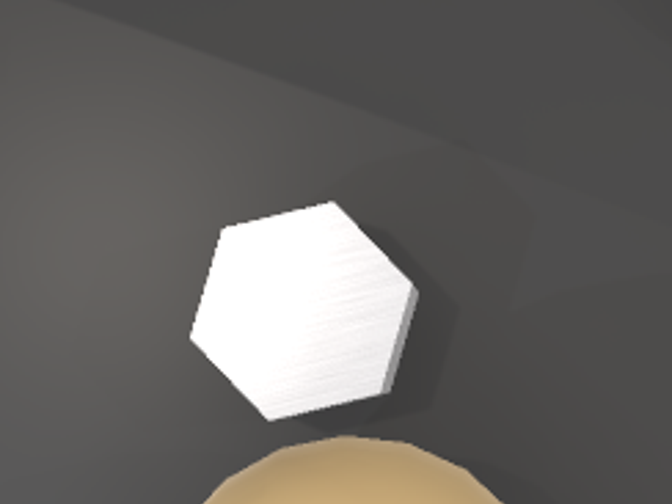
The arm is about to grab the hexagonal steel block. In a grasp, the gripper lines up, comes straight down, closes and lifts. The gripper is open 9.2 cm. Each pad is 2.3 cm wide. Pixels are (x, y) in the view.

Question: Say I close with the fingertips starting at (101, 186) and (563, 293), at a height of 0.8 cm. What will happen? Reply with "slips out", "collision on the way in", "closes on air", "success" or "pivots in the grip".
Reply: success
